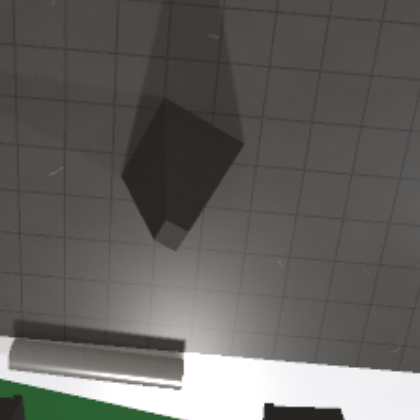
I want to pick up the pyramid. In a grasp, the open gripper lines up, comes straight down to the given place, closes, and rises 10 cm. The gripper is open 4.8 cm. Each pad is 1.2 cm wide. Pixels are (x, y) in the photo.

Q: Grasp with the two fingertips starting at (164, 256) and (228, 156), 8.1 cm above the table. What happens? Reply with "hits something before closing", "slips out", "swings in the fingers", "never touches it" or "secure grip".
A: secure grip
